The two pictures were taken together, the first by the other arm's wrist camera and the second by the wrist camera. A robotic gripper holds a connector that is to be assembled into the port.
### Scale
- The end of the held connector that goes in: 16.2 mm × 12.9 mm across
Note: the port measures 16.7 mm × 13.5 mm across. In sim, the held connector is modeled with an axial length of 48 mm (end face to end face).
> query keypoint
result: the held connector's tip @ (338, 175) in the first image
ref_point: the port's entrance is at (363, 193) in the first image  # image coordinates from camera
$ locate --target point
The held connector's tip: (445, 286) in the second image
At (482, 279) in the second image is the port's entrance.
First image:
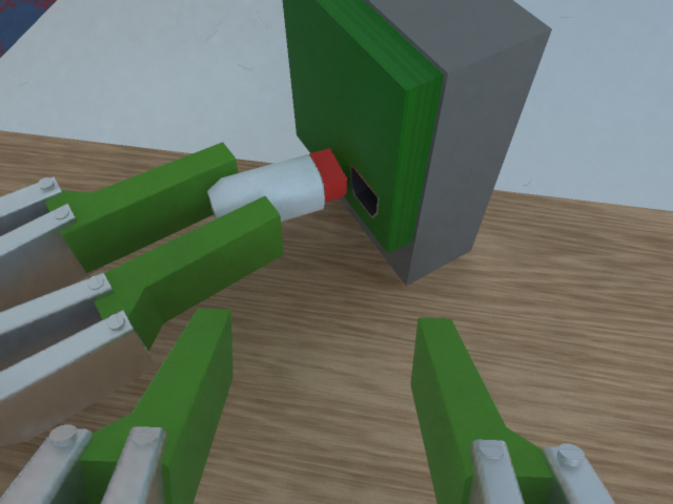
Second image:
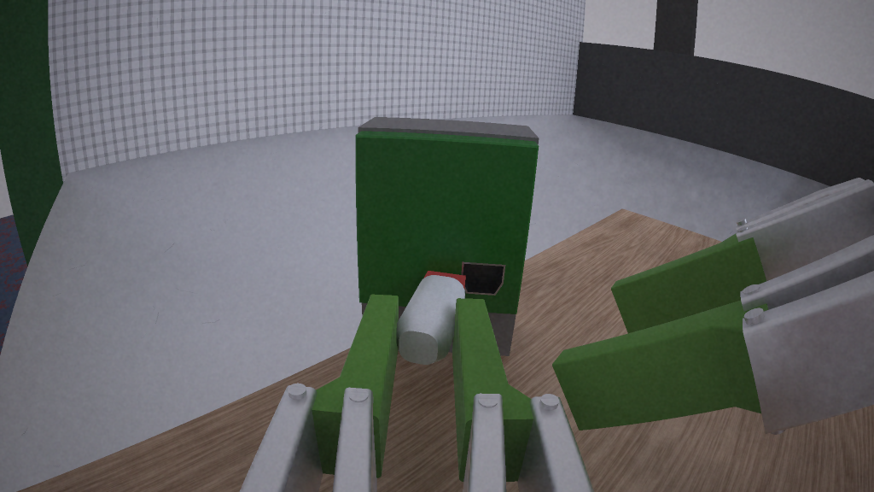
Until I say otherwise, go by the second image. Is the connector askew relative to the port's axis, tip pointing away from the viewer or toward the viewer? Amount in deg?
away, 3°

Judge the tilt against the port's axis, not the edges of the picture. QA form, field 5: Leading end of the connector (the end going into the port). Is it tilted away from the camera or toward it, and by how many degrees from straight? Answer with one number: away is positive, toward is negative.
3°

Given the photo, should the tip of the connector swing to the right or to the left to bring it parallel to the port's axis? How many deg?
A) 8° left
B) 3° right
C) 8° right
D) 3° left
A

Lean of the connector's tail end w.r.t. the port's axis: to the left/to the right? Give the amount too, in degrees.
left, 8°

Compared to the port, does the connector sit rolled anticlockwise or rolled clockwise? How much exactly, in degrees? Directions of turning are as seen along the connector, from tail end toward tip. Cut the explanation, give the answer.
0°

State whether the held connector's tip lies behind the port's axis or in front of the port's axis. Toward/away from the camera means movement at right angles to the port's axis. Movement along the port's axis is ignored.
behind

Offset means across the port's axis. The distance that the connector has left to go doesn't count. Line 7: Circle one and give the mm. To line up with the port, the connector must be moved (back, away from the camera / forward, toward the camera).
Forward, toward the camera, 3.2 mm

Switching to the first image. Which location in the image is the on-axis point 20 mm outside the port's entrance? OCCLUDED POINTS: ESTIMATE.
(314, 217)

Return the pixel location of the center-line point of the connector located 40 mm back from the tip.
(234, 205)

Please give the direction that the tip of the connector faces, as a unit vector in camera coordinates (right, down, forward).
[0.93, -0.30, 0.23]

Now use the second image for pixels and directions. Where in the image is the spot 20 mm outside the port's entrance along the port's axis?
(483, 303)

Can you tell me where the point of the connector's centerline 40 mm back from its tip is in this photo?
(423, 336)

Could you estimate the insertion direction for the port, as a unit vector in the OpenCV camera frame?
[0.07, -0.40, 0.91]

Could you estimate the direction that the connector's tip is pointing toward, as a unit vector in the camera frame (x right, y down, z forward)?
[0.21, -0.35, 0.91]

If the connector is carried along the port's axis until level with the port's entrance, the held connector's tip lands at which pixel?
(446, 284)

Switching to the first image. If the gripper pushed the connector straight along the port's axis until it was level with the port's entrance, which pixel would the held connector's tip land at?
(341, 173)
